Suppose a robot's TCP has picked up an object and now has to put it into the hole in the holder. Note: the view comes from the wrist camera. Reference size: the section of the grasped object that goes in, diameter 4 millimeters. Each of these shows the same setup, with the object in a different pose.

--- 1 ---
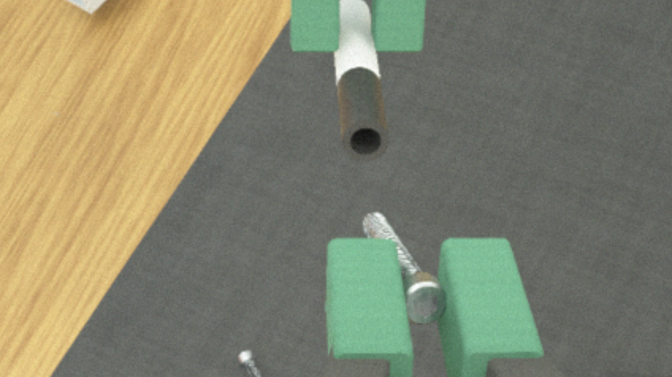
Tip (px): [374, 223]

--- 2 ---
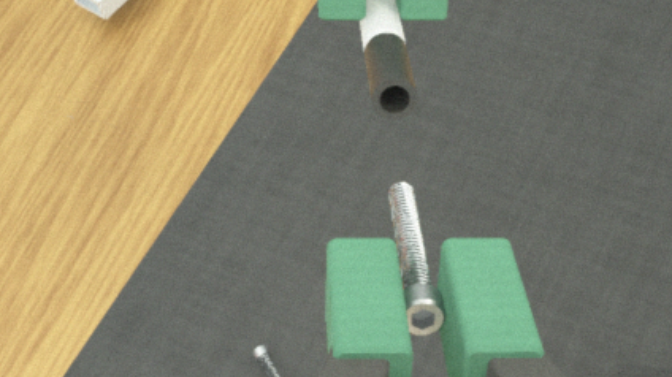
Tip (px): [401, 192]

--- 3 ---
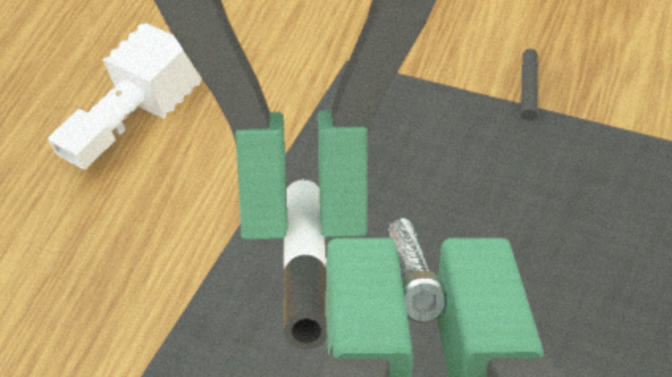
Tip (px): [401, 229]

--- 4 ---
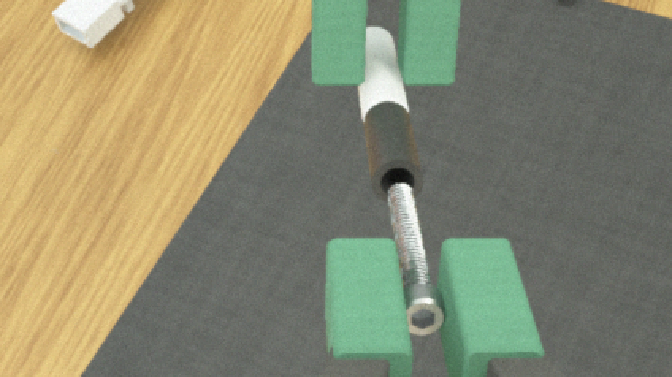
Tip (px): [400, 193]

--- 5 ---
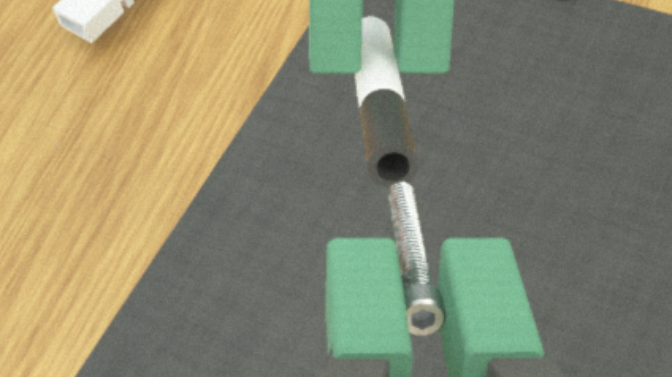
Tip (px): [401, 192]
